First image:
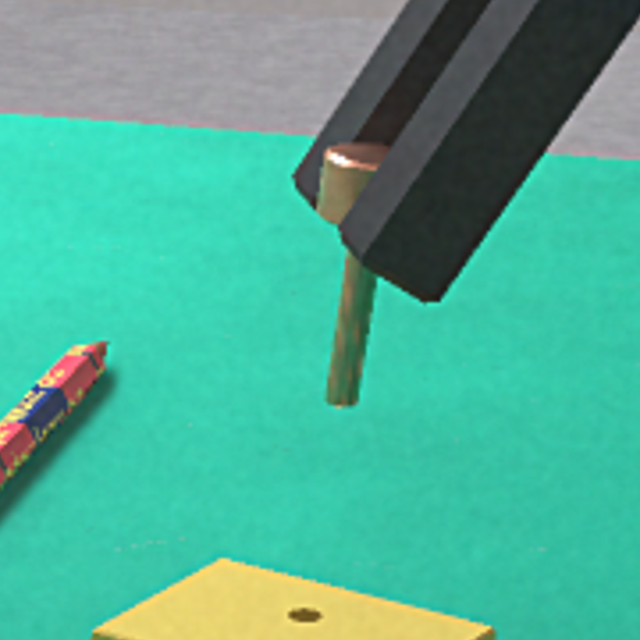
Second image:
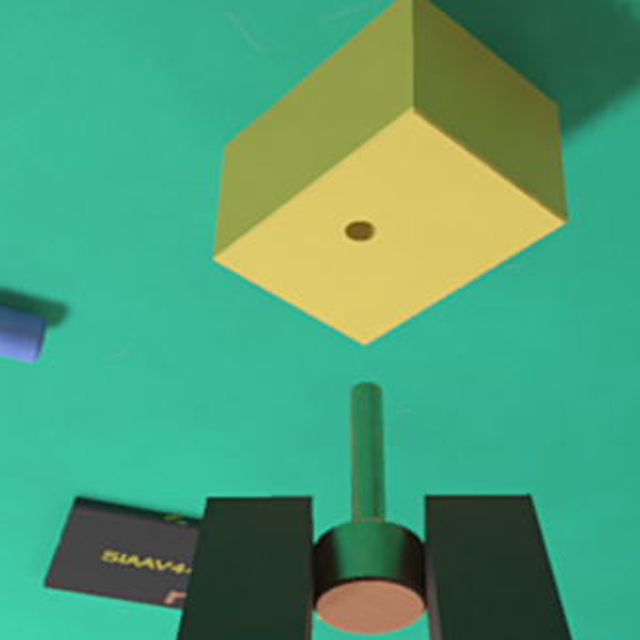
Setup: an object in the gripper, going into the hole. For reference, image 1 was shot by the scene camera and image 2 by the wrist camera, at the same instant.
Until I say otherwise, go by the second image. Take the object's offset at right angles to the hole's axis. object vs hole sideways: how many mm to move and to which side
1 mm, left
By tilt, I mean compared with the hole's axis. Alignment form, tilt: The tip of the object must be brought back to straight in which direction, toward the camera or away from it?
The tip must be brought back 6° toward the camera.
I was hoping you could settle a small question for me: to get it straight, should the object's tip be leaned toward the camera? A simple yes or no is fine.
Yes
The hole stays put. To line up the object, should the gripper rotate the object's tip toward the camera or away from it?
Rotate the tip 6° toward the camera.
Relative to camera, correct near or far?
Far
